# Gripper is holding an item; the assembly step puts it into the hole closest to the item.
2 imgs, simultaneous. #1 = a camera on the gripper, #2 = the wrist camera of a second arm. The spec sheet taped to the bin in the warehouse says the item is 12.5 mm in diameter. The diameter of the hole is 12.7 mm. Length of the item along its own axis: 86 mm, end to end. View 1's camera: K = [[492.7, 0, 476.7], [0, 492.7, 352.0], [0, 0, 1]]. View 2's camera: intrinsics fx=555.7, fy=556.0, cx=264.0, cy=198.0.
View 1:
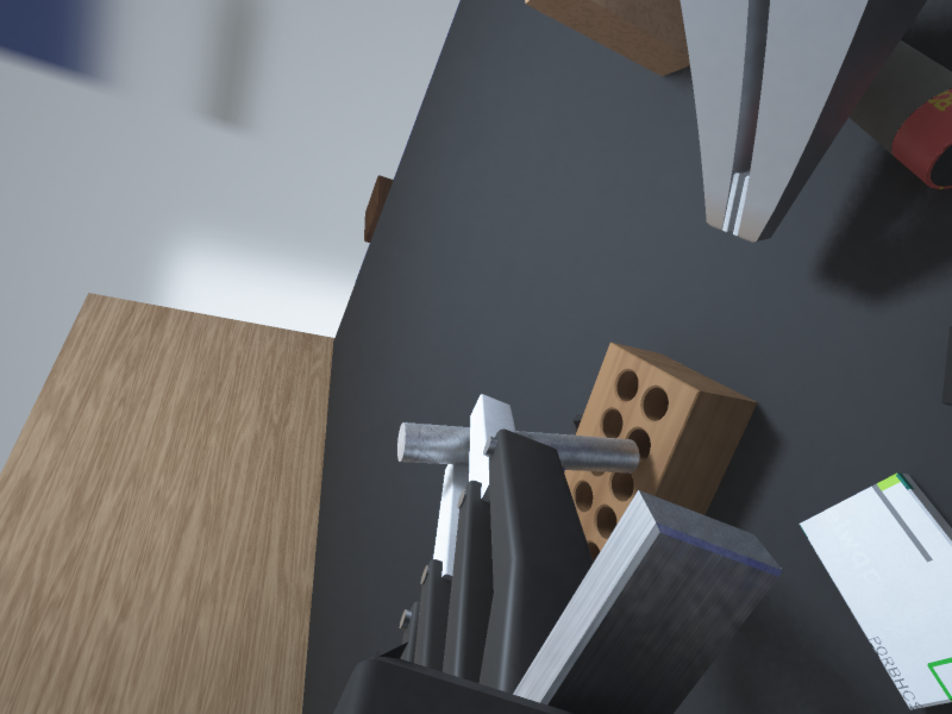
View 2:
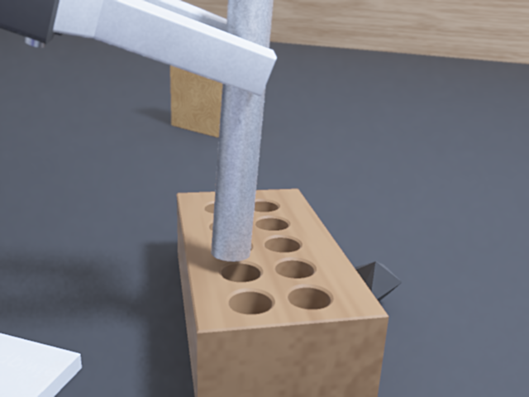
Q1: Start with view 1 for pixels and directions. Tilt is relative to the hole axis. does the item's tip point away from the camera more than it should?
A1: no
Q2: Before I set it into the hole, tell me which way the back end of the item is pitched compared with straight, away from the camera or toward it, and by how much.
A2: Away from the camera by 6°
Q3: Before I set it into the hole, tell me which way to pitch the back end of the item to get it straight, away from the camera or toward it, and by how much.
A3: Toward the camera by 6°
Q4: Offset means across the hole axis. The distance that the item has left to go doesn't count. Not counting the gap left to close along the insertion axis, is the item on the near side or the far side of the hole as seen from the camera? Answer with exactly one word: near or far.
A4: near
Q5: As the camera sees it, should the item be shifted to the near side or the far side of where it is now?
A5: the far side
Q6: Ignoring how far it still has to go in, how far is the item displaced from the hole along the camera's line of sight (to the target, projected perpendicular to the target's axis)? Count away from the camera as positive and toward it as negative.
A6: -1.1 mm
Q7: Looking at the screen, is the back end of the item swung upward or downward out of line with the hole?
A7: downward
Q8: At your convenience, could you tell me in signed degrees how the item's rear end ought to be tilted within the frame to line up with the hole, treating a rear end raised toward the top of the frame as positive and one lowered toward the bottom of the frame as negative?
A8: +3°
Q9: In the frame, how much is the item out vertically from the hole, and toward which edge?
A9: 4.4 mm, toward the bottom edge
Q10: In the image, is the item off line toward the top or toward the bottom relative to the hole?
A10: Toward the bottom
